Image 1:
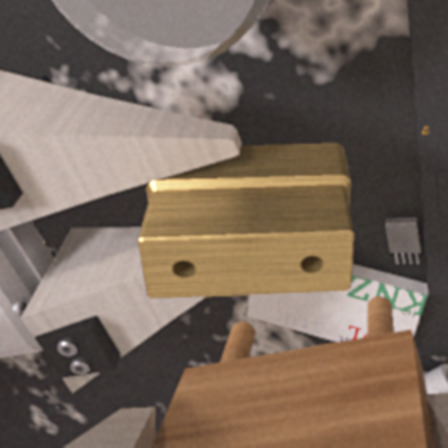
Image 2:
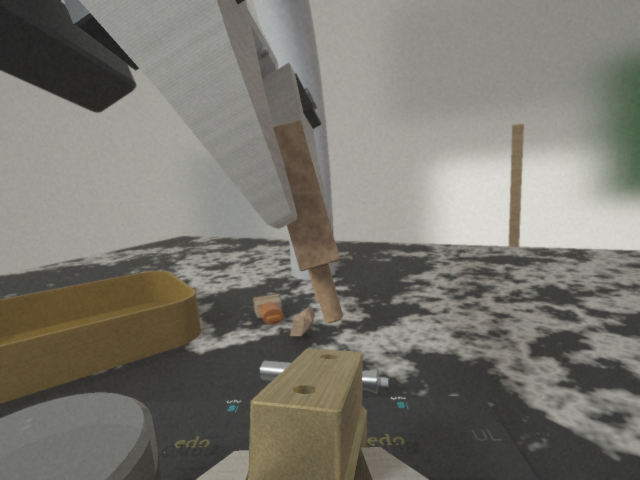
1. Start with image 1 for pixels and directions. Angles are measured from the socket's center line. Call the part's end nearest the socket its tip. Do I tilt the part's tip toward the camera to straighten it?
Yes.
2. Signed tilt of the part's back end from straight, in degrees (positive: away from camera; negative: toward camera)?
-16°
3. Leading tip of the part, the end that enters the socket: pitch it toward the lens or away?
Toward the lens
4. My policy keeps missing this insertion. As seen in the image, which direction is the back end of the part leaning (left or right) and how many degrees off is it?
Left, 9 degrees
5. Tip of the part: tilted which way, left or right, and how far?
9° to the right
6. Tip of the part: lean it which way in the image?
Left
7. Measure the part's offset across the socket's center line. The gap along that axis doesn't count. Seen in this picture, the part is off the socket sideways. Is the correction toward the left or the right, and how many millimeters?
Toward the left, 13.2 mm
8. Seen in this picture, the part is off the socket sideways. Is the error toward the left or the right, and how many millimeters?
Toward the right, 13.2 mm
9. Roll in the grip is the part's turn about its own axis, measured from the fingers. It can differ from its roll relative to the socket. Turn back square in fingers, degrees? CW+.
+15°
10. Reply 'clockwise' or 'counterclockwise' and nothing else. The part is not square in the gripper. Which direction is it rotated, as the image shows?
counterclockwise
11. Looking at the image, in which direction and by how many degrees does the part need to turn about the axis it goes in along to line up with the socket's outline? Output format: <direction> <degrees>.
clockwise 16
